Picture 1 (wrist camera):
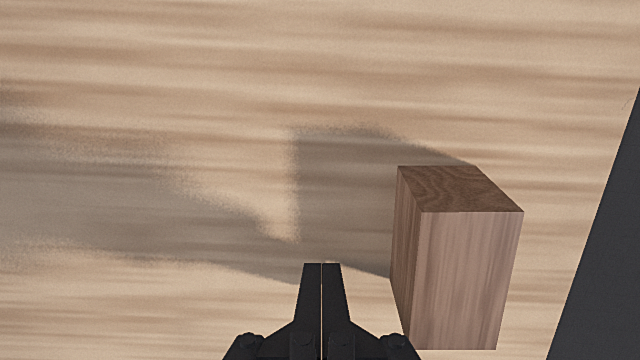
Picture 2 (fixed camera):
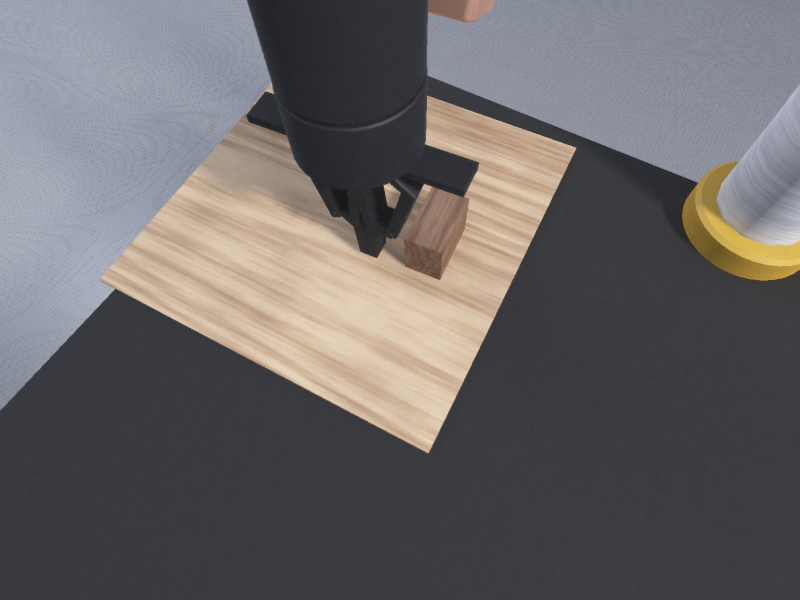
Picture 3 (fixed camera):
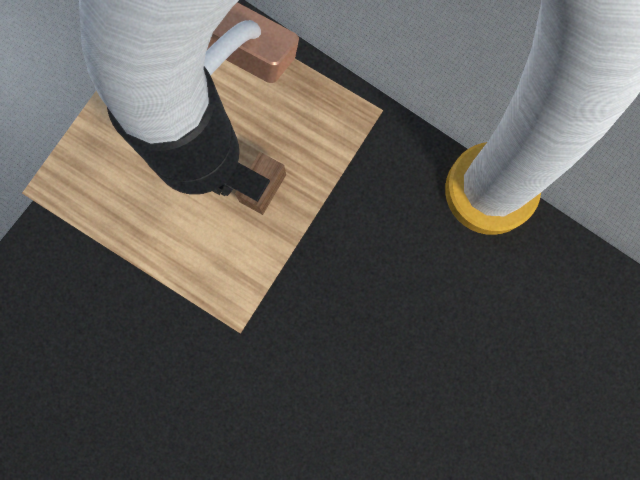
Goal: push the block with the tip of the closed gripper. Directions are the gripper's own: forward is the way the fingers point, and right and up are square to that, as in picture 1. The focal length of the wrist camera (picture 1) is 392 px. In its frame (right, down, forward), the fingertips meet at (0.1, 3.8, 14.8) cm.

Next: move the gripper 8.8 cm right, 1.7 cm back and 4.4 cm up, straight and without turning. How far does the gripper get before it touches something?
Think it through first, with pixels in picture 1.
Path of the gripper's tip: (321, 280) to (619, 192)
Height above the table: 0.5 cm to 2.2 cm
After 1.6 cm, a finger hits the block at (413, 304).
Answer: About 1.6 cm

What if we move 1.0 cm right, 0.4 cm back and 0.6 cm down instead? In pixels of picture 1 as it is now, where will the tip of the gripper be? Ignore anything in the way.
(347, 299)

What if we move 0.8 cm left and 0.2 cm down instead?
(300, 284)
